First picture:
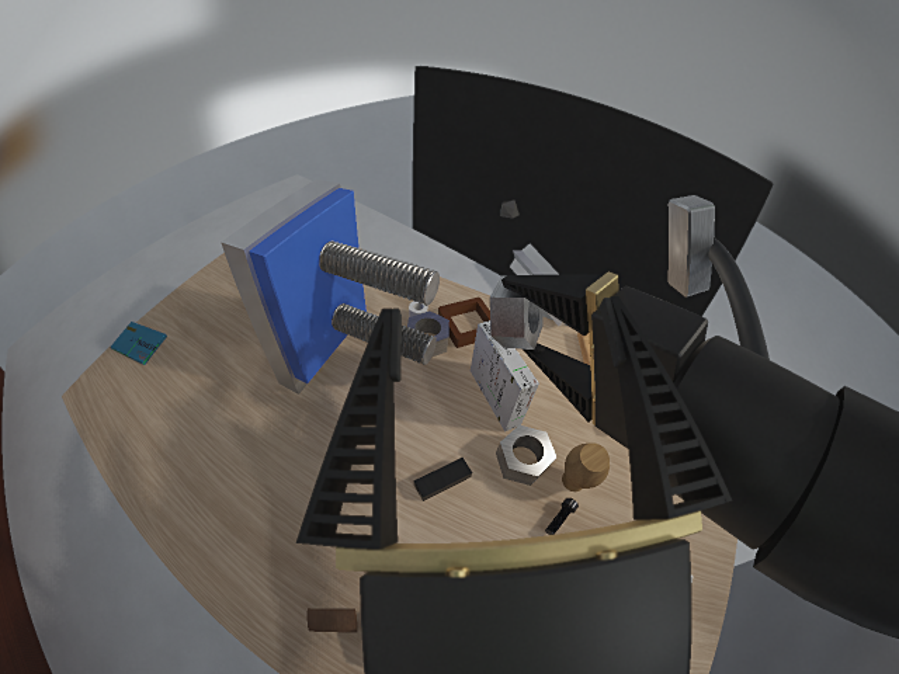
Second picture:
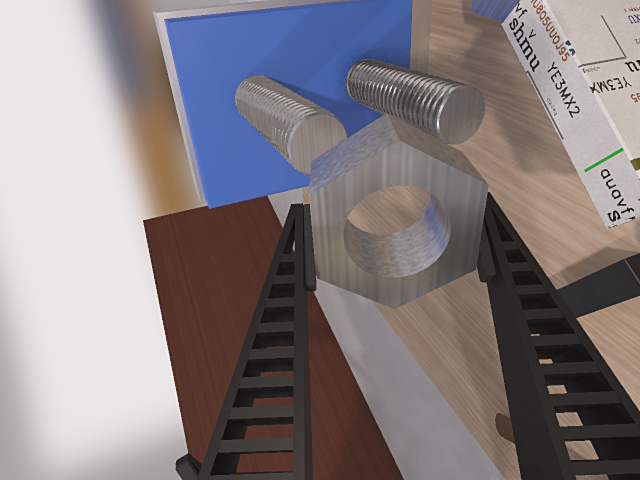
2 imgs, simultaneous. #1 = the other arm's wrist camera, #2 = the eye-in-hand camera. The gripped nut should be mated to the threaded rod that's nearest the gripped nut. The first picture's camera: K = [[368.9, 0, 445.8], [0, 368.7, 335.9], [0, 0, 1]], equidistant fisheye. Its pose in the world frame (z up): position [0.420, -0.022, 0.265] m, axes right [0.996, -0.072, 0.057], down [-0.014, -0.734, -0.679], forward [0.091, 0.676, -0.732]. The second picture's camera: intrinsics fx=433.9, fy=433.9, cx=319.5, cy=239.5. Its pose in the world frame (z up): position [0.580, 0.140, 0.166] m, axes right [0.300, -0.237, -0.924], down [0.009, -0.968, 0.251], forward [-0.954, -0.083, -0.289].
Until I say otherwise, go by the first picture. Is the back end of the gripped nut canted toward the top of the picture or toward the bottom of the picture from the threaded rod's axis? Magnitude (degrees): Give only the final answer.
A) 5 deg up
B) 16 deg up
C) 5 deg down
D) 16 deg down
B
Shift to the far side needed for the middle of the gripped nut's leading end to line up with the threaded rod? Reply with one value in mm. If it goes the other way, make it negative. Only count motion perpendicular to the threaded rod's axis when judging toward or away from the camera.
-0.1
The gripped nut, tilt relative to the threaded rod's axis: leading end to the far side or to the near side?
Far side
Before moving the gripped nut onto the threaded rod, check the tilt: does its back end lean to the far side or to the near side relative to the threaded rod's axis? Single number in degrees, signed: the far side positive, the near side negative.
-16
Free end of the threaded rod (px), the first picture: (432, 288)
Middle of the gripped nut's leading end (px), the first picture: (502, 312)
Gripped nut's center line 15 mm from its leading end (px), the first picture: (525, 313)
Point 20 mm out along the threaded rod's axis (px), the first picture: (461, 298)
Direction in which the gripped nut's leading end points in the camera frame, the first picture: [-0.87, -0.05, 0.50]
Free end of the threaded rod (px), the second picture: (319, 145)
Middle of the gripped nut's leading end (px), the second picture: (385, 195)
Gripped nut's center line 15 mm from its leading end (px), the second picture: (393, 223)
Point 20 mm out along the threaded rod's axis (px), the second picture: (342, 163)
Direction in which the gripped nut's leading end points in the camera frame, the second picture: [0.00, -0.53, 0.85]
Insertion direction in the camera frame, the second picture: [-0.38, -0.46, 0.80]
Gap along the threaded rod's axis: 47.0 mm
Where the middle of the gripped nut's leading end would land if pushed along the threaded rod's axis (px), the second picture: (319, 145)
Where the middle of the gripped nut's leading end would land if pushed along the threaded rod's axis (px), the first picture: (432, 289)
